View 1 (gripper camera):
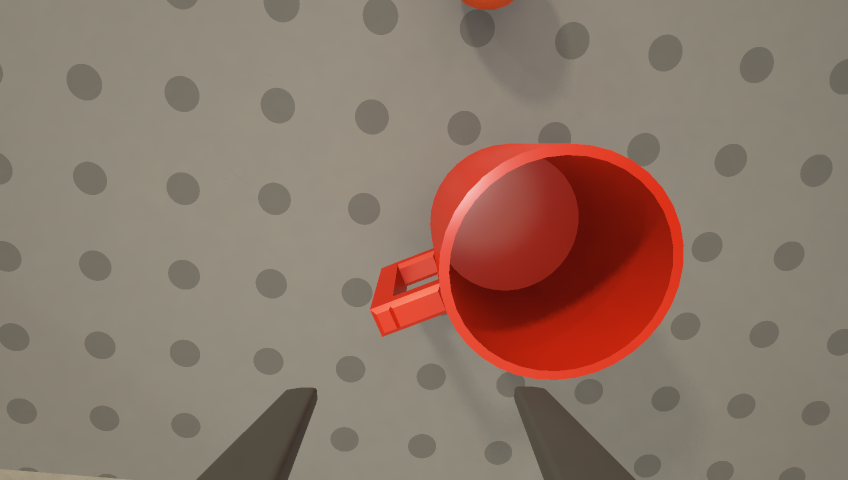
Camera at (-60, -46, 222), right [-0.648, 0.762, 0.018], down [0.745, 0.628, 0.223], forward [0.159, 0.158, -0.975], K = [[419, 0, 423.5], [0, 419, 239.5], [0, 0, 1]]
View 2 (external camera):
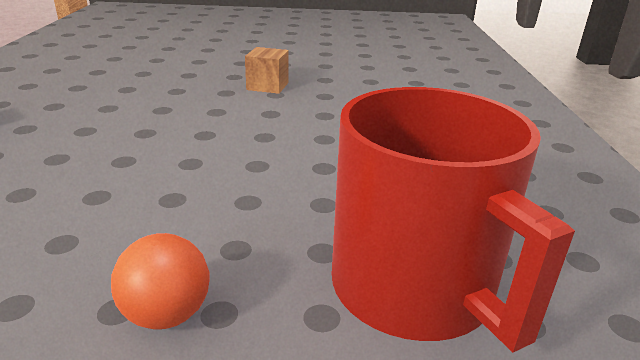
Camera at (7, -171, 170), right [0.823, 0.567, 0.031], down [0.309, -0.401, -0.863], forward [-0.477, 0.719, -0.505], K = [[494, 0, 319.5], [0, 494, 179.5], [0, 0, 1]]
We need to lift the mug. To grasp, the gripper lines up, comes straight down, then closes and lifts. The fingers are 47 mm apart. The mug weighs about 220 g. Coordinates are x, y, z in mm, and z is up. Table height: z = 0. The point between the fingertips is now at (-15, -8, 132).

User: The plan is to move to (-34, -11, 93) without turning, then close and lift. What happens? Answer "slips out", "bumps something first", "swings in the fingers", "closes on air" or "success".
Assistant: closes on air
